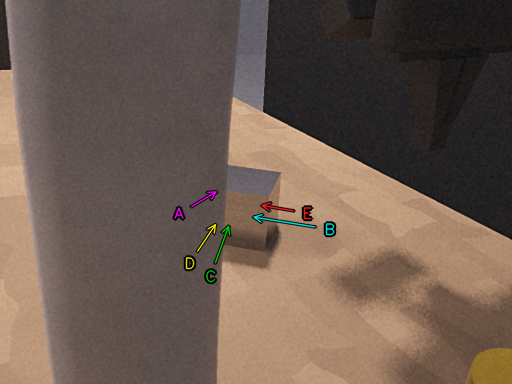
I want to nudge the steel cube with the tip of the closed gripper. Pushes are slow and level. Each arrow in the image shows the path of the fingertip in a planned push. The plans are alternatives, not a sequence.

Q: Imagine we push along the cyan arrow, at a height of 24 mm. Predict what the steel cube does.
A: It slides, and turns clockwise by about 35° (seen from above).

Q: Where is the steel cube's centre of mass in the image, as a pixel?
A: [244, 206]

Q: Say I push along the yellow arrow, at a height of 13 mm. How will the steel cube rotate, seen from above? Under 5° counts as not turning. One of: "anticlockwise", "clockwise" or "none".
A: clockwise
